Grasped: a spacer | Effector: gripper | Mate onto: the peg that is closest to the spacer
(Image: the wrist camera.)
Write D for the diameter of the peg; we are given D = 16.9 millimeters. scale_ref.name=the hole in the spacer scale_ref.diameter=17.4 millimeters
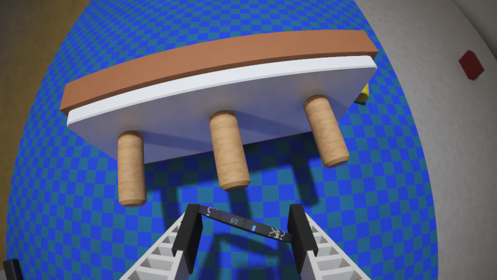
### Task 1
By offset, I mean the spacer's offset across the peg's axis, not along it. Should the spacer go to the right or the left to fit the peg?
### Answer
It should go to the left.
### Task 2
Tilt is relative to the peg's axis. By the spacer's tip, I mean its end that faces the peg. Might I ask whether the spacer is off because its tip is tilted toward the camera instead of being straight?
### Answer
No
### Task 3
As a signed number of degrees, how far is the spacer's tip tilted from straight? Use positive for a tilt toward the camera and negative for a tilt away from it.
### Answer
-3°
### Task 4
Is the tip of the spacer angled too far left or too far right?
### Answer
Too far right
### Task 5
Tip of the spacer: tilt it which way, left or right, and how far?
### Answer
30° to the left
